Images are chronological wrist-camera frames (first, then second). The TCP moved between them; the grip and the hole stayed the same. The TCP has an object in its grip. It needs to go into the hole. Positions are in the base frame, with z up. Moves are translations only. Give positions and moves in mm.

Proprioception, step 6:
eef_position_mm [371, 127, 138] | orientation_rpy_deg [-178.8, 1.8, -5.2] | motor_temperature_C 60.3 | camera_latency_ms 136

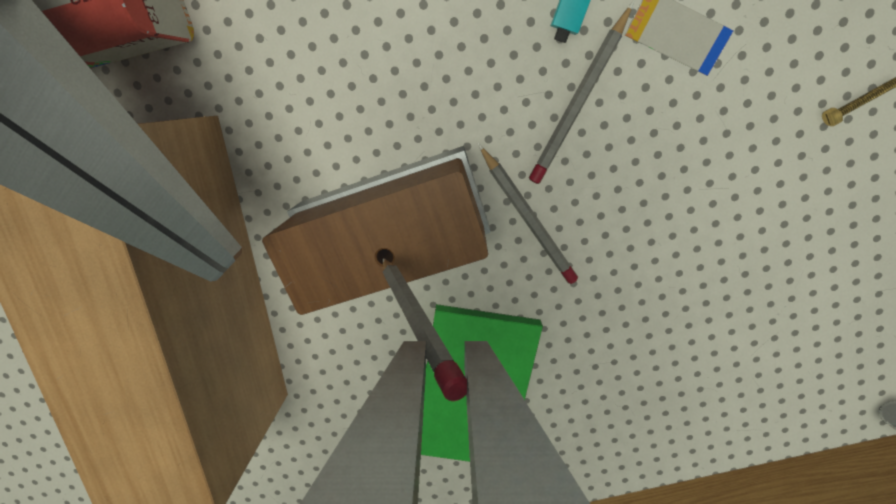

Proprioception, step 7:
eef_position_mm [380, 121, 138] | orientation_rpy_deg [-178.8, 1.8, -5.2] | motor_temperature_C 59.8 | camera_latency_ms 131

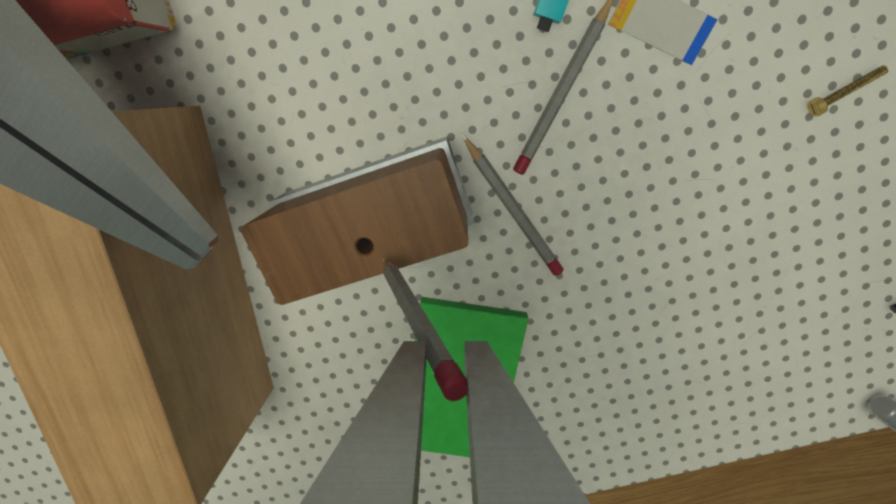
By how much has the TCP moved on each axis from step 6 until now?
[9, -6, 0]
